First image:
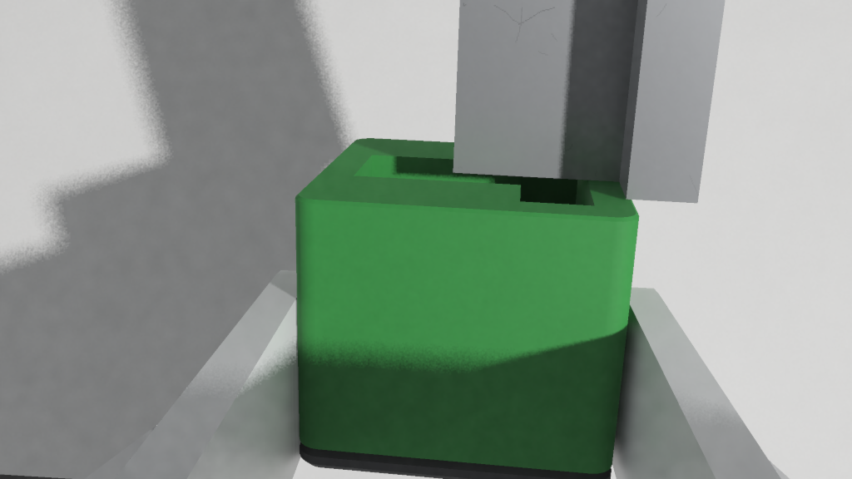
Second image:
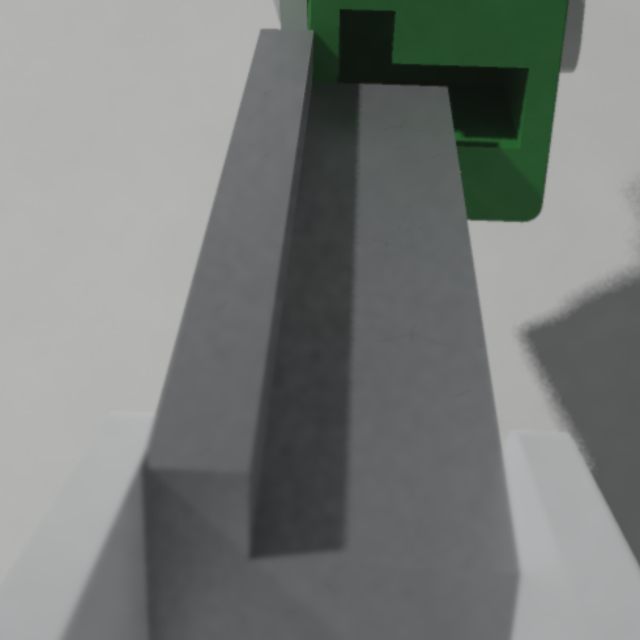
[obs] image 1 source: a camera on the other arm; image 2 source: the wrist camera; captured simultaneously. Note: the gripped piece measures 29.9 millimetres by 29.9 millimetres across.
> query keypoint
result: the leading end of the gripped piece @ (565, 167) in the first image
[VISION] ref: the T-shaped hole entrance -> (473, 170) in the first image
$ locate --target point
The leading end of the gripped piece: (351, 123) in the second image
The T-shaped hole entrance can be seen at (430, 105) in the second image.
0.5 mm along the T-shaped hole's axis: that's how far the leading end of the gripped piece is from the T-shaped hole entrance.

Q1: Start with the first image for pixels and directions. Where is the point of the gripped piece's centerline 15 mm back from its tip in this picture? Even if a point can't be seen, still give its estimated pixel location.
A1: (574, 56)
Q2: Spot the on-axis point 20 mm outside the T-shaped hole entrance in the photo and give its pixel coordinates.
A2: (480, 18)
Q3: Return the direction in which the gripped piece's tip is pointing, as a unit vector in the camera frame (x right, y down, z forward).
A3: [-0.03, 0.95, 0.32]
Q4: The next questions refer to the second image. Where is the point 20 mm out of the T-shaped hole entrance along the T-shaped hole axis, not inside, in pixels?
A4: (434, 152)
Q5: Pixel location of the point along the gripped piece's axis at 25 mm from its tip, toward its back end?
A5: (349, 180)
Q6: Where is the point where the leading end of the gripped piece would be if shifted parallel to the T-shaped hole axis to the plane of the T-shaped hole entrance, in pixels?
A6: (351, 122)
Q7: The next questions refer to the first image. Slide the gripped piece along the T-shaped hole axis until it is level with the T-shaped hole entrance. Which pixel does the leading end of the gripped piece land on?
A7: (565, 170)
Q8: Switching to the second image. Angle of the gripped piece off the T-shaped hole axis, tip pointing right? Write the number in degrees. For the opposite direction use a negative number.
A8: 0
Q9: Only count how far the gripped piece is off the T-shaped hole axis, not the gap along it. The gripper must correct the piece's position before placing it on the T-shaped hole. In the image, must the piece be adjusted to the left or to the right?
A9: To the right
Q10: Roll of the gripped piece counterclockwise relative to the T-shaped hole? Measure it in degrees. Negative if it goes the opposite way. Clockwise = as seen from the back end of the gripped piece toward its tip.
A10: 0
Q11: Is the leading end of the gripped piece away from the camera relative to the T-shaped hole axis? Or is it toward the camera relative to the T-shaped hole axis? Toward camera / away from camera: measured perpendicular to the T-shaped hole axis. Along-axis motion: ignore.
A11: away
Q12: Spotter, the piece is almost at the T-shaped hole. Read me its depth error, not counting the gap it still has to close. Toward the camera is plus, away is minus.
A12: -2 mm
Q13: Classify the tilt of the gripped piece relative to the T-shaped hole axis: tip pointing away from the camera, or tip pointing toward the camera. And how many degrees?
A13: 1° away
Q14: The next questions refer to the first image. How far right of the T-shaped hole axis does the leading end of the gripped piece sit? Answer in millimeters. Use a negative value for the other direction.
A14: 12
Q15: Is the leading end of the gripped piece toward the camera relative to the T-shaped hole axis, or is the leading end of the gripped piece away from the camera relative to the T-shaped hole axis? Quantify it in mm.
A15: 3 mm away
